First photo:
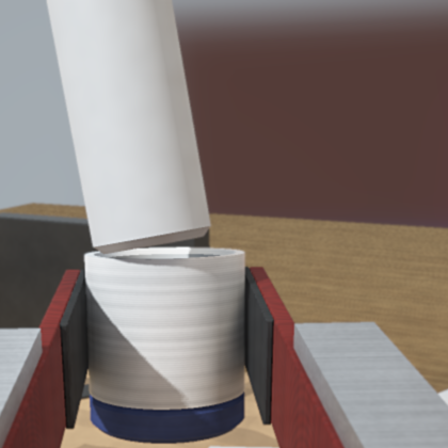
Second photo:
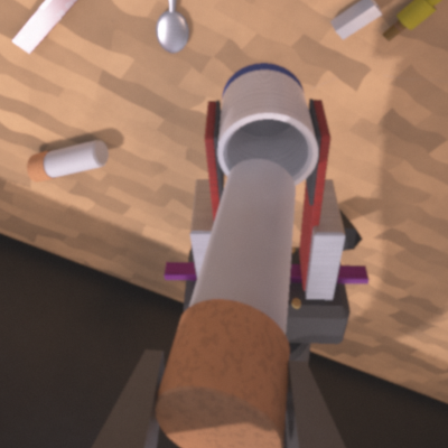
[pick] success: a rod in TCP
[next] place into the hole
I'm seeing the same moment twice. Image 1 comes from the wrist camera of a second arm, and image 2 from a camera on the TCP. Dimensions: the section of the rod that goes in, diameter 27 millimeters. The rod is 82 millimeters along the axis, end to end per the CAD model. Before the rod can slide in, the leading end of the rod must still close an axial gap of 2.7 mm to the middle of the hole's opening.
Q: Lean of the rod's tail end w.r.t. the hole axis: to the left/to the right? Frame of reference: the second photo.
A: Left

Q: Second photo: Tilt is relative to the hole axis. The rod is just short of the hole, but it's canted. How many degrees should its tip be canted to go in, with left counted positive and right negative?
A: +9.1°

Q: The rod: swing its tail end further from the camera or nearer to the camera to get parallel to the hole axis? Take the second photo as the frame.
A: Further

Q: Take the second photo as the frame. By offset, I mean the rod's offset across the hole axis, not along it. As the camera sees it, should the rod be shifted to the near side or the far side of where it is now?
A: the near side

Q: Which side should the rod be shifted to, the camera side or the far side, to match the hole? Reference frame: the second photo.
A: The camera side, 12 mm.
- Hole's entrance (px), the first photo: [164, 252]
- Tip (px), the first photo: [153, 245]
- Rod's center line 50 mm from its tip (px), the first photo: [112, 20]
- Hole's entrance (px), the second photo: [267, 154]
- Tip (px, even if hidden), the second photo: [261, 183]
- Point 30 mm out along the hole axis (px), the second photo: [272, 215]
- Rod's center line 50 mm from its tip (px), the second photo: [240, 299]
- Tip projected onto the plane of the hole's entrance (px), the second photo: [261, 178]
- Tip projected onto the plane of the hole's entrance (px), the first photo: [153, 257]
